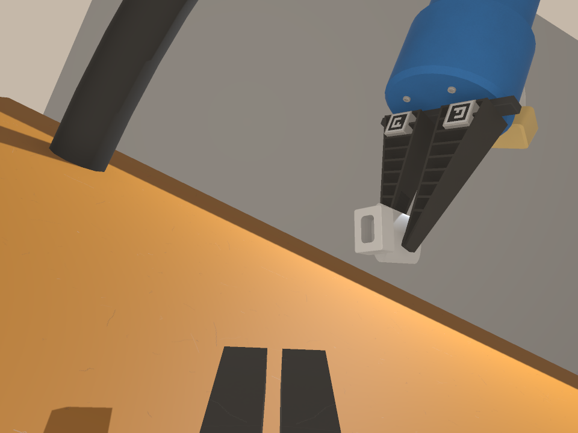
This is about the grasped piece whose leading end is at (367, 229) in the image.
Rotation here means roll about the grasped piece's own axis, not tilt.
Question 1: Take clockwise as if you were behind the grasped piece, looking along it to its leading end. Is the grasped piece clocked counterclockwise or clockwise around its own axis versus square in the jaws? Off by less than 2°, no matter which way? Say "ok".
Clockwise
